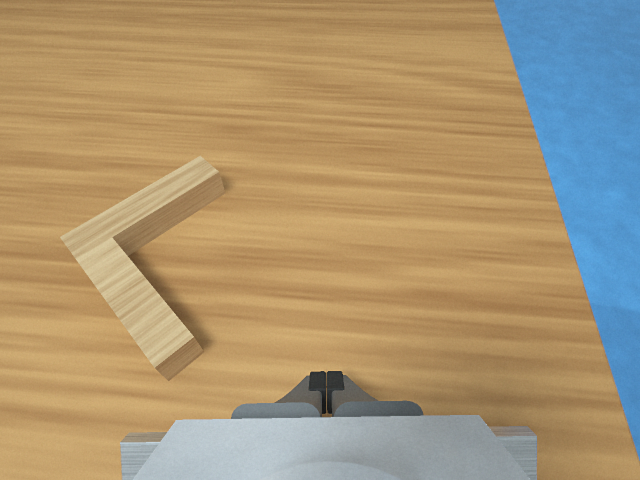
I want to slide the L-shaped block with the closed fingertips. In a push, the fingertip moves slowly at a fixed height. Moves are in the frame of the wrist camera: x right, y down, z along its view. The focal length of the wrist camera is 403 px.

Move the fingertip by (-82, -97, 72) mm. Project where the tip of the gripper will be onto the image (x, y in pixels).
(187, 176)

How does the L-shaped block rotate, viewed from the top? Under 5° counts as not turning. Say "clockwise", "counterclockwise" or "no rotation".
counterclockwise
